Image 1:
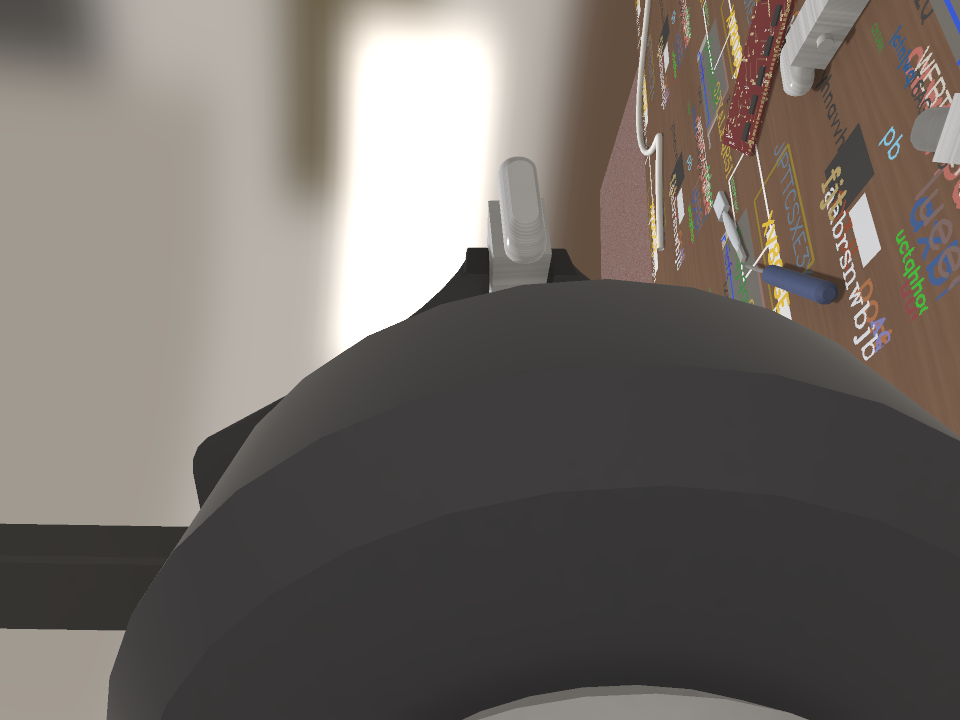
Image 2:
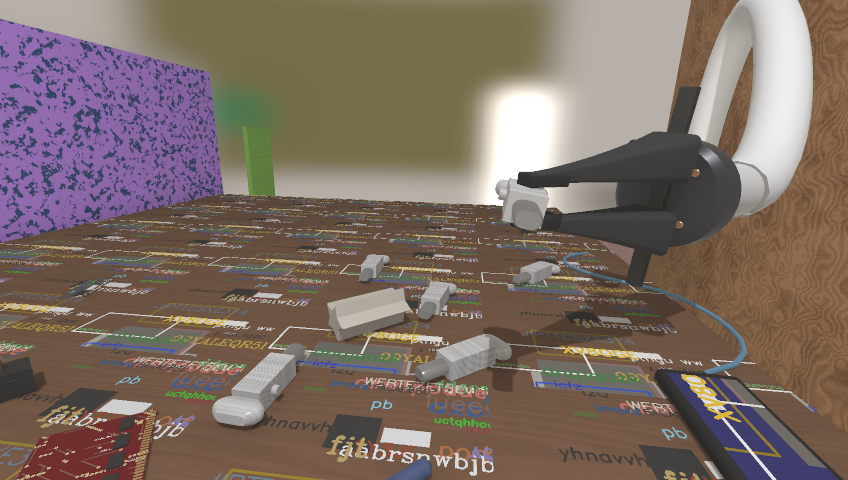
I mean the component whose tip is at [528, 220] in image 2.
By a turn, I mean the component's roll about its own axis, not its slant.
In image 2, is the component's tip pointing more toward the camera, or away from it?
toward
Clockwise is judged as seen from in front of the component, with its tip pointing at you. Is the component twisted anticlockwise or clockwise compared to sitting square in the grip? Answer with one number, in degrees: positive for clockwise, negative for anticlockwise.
+5
